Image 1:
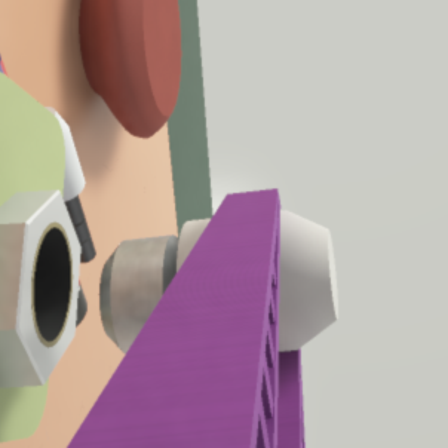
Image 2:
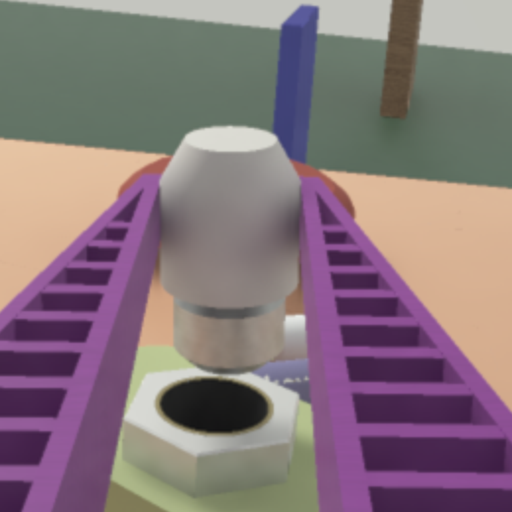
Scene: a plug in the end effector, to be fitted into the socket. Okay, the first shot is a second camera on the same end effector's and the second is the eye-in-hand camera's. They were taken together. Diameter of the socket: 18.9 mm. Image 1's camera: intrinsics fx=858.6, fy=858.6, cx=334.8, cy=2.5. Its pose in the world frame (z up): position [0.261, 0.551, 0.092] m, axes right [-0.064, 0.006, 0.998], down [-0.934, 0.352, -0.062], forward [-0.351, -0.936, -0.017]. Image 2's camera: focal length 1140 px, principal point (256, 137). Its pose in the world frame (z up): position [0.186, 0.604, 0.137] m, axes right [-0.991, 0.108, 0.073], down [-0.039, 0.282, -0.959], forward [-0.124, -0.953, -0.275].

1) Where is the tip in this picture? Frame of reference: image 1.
(111, 298)

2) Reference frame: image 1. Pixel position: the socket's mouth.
(53, 283)

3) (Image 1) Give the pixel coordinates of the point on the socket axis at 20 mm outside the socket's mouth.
(168, 276)

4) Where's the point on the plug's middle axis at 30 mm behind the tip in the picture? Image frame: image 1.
(285, 279)

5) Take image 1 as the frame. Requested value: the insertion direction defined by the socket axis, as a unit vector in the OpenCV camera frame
[-1.00, 0.06, 0.02]

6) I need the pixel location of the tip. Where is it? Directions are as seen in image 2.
(228, 357)

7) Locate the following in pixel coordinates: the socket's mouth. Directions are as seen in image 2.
(214, 404)

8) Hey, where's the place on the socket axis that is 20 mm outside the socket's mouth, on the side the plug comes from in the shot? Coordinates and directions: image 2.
(221, 298)

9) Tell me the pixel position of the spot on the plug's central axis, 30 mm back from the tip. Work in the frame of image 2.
(230, 187)

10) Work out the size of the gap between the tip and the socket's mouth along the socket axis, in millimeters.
10.6 mm

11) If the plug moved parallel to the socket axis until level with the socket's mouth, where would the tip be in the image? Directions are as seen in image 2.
(224, 413)

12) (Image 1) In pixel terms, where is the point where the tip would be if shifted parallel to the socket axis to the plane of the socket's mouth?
(49, 301)

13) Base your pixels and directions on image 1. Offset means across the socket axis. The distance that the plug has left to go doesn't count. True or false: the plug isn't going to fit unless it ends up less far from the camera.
False

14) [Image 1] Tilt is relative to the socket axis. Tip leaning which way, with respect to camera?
Away from the camera.

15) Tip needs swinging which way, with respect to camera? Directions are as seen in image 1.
Toward the camera.

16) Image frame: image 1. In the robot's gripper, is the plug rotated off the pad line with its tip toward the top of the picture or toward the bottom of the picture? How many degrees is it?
0°

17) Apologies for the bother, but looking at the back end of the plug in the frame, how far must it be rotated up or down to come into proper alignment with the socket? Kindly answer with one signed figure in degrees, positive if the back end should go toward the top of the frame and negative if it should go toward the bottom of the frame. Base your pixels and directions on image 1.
-3°

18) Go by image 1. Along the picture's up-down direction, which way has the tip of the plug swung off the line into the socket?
Downward

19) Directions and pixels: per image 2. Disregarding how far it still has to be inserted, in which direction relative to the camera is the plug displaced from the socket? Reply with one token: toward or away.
toward

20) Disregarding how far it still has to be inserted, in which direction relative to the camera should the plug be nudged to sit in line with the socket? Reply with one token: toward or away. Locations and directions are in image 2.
away
